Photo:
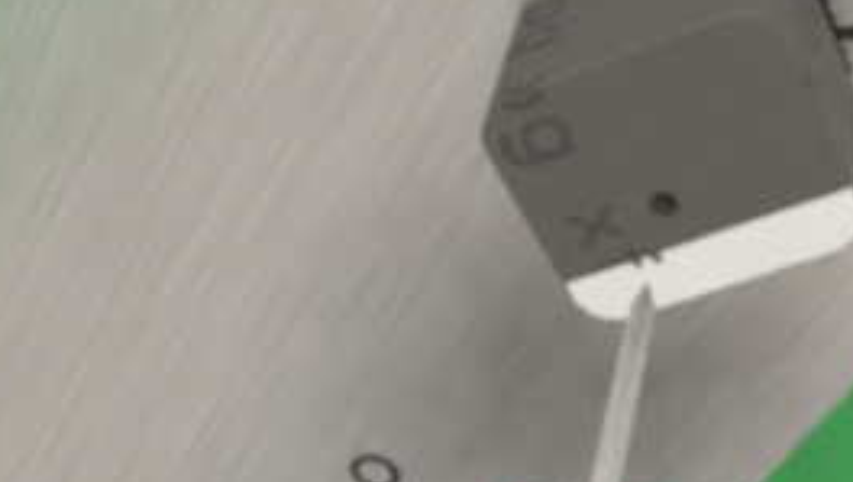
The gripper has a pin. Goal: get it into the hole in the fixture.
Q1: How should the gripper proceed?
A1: Tilt the pin's tail end 2 degrees to the right and 2 degrees nearer to the camera, pivoting on its leading end. Move the pin 0.6 mm to the right and 7.9 mm nearer to the camera. Then push it straight in.

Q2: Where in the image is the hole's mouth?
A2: (663, 205)

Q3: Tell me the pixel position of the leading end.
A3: (647, 284)

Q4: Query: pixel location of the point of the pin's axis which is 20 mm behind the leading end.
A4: (625, 390)

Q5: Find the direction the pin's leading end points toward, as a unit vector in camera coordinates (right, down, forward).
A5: [0.14, -0.63, 0.77]

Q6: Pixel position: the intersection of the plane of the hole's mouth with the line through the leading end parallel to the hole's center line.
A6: (651, 255)
